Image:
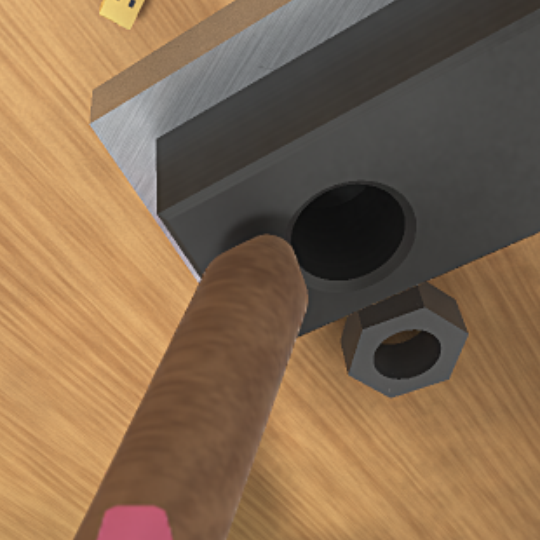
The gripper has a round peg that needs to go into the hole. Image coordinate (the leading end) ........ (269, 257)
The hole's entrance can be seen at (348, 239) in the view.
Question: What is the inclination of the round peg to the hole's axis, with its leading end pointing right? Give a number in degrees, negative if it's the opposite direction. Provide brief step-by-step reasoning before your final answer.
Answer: Leading end at (269, 257)
50 mm back along its center line: (205, 411)
If it were straight, that would be at (295, 418)
The difference has a component of 86.1 px left
At about 5.49 px/mm, that's 86.1 / 5.49 = 15.7 mm
Its back end leans asin(15.7 / 50) = 18° that way, so its leading end points right
Answer: 18
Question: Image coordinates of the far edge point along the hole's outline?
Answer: (356, 283)
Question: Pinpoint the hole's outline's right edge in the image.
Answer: (406, 224)
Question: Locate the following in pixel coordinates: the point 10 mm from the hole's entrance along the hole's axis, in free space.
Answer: (355, 266)
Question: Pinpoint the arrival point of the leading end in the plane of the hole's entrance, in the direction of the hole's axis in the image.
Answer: (267, 243)
